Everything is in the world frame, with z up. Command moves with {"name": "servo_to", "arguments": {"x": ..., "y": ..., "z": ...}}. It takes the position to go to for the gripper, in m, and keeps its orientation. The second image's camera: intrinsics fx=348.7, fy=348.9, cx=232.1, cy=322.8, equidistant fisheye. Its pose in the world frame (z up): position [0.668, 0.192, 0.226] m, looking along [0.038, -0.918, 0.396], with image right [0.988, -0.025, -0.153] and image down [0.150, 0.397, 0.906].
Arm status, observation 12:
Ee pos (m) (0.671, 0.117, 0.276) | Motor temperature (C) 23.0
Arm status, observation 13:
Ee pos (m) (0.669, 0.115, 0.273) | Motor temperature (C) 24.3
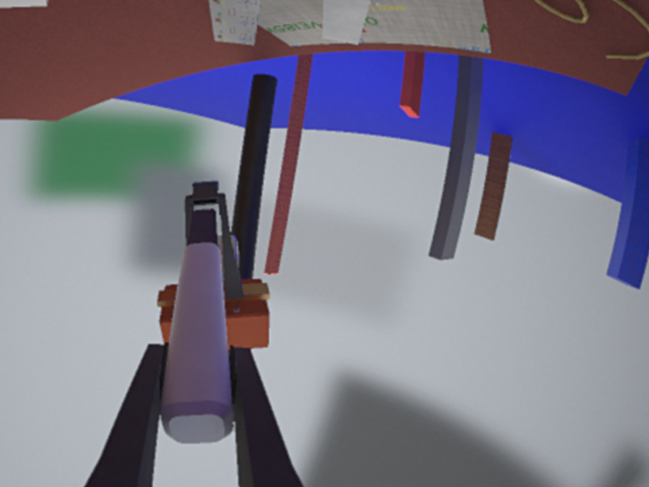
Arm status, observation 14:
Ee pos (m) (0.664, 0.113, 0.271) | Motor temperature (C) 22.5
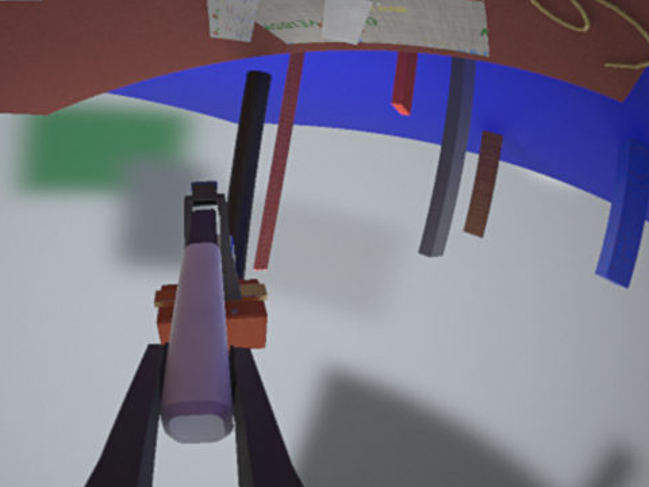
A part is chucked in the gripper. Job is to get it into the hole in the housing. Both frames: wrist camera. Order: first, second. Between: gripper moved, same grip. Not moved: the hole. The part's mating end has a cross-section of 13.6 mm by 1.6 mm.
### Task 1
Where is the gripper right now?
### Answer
(0.664, 0.113, 0.271)
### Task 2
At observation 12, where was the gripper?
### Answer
(0.671, 0.117, 0.276)
